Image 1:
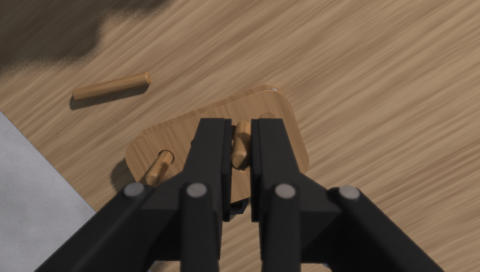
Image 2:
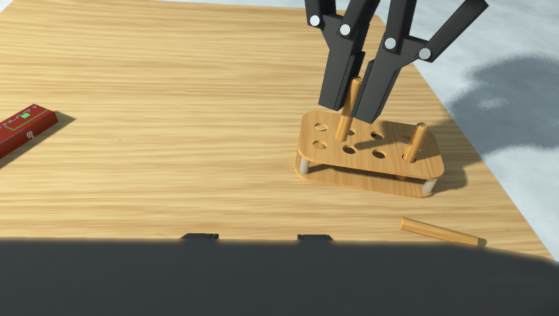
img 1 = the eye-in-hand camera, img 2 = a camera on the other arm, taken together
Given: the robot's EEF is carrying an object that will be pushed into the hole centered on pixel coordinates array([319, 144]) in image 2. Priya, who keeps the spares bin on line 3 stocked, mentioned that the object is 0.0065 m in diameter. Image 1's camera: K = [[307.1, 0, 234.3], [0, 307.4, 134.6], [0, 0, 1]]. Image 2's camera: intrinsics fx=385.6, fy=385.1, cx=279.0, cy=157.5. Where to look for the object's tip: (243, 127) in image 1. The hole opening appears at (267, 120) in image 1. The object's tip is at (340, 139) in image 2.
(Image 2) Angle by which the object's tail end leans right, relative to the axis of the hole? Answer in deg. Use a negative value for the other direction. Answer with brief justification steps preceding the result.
Tip at (340, 139)
30 mm back along its center line: (353, 94)
If it were straight, that would be at (352, 93)
The difference has a component of 1.6 px right
At about 2.03 px/mm, that's 1.6 / 2.03 = 0.8 mm
Its tail end leans asin(0.8 / 30) = 2° that way, so its tip points left
=> 2
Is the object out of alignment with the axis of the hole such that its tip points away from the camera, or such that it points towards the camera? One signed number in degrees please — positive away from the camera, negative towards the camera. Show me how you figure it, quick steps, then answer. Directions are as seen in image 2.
If it were straight, the object would be seen about 52° from end-on
It's seen about 50° from end-on
Its tail end leans 52 - 50 = 2° towards the camera, so its tip points away from the camera
=> 2
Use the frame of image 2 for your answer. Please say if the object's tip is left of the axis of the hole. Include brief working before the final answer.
Tip at (340, 139), hole at (319, 144)
Gap along the axis ≈ 9.0 mm
Pushed straight in, it lands at (337, 151)
Its miss has a component of 18.6 px right
Scale that way ≈ 1.76 px/mm
Offset = 18.6 / 1.76 = 10.6 mm
=> No
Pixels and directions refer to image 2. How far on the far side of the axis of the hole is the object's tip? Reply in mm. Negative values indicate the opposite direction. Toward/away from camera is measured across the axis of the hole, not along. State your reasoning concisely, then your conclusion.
Image 2: tip at (340, 139), hole at (319, 144)
Image 1: tip at (243, 127), hole at (267, 120)
Let g be the gap along the axis, d the offset away from image 2's camera, and s the offset to the right in image 2
s ≈ 10.5 mm
In image 2 it looks 5.3 mm out along the axis: 0.78 g + 0.63 d - 0.02 s = 5.3
In image 1 it looks -0.1 mm out along the axis: 0.29 g + 0.96 d - 0.04 s = -0.1
Solving: g = 9.0 mm, d = -2.4 mm
=> -2.4
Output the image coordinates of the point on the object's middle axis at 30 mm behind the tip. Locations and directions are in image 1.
(241, 151)
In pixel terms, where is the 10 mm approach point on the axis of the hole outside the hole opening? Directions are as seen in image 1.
(269, 127)
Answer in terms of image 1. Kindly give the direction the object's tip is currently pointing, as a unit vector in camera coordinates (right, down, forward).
[0.06, -0.29, 0.95]
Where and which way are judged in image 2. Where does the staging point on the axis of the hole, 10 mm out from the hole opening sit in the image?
(322, 131)
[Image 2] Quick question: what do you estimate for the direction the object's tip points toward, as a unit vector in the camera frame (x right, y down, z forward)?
[-0.11, 0.71, 0.70]
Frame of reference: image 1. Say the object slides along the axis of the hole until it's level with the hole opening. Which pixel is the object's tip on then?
(243, 121)
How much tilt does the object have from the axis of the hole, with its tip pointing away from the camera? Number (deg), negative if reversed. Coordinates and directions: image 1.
2
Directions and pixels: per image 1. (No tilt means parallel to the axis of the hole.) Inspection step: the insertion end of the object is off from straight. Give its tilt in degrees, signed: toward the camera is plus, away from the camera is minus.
-2°
